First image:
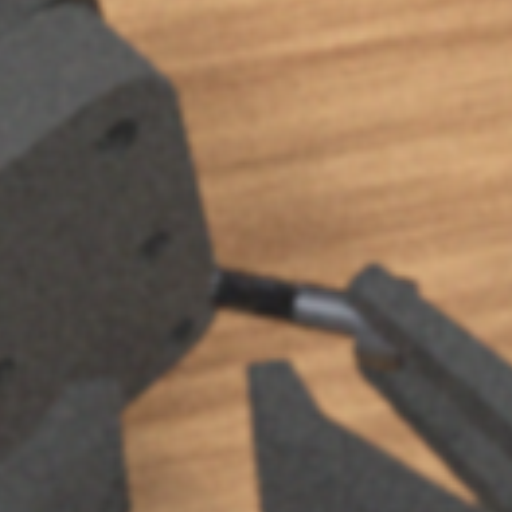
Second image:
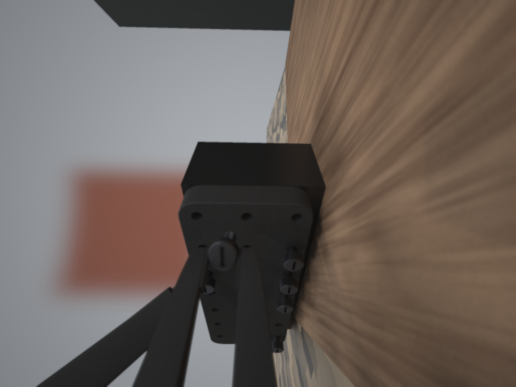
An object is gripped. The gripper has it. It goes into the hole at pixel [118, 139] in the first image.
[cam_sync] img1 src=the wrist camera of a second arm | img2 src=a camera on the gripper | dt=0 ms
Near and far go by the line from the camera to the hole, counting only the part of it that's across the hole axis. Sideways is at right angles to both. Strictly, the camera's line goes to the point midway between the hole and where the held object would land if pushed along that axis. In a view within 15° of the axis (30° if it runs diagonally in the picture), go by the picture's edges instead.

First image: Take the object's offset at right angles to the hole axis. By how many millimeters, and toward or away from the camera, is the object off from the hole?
17.9 mm away from the camera.
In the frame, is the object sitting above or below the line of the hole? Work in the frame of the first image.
Below
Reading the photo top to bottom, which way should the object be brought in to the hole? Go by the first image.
Toward the top
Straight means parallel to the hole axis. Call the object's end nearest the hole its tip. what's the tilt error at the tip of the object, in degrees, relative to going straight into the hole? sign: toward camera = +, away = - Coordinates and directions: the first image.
+8°
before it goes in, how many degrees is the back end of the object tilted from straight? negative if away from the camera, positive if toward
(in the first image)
-8°
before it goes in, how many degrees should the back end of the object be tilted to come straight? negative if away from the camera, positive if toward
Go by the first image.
+8°
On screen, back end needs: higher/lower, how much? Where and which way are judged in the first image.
Lower, 32°
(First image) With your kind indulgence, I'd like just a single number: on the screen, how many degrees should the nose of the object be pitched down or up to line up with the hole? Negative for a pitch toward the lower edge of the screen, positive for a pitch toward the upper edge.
+32°
